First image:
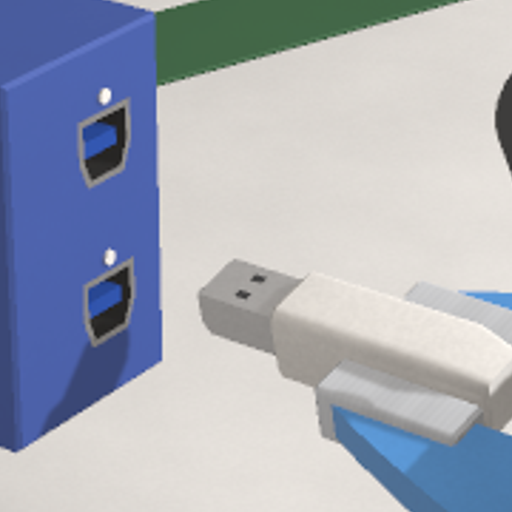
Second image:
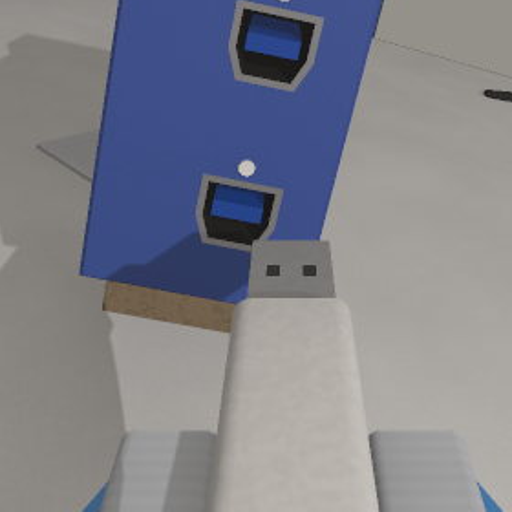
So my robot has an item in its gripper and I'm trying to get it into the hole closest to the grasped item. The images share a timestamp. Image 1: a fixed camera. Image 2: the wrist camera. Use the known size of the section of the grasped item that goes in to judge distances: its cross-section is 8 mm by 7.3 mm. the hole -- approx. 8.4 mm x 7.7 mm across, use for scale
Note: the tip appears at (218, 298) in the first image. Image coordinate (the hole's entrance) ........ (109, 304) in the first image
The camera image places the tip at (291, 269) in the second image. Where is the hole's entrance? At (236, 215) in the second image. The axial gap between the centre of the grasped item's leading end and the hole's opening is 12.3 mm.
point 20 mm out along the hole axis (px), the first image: (236, 346)
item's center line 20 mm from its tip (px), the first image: (348, 341)
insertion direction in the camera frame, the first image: [-0.80, -0.22, 0.55]
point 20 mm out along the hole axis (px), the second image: (219, 318)
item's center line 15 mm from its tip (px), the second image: (291, 372)
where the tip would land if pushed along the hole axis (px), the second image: (290, 213)
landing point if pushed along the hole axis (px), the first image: (141, 273)
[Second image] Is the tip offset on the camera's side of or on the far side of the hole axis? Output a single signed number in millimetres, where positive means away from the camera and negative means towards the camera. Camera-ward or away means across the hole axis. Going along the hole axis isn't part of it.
-0.8
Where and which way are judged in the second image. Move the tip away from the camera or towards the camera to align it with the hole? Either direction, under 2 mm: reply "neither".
neither
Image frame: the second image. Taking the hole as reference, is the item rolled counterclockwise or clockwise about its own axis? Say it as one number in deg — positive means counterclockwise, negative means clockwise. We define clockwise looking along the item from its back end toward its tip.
12
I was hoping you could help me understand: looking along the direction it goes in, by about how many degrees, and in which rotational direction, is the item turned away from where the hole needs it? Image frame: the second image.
12° counterclockwise
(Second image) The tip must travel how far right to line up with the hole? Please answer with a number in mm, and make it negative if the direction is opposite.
-6.8
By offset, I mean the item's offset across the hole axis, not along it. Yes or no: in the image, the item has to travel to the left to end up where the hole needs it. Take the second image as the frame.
Yes
